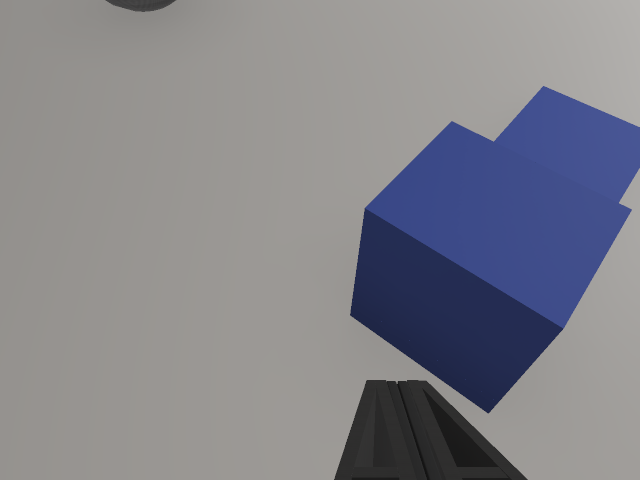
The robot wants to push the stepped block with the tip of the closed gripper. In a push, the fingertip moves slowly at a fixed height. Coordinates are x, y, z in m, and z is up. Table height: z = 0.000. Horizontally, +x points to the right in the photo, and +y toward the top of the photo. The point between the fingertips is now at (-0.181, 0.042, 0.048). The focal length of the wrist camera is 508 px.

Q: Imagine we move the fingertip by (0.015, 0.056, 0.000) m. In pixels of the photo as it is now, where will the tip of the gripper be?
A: (434, 205)

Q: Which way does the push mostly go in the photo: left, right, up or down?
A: up

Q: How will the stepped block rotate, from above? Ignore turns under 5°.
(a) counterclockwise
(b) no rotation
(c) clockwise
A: c

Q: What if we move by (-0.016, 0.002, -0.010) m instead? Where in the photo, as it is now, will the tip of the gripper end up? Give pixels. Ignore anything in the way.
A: (309, 425)

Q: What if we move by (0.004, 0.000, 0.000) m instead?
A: (413, 421)

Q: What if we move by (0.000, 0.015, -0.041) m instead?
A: (369, 414)

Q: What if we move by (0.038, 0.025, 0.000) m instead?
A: (552, 311)

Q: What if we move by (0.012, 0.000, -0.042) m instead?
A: (417, 471)

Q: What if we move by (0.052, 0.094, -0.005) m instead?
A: (531, 124)

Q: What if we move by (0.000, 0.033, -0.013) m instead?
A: (375, 306)
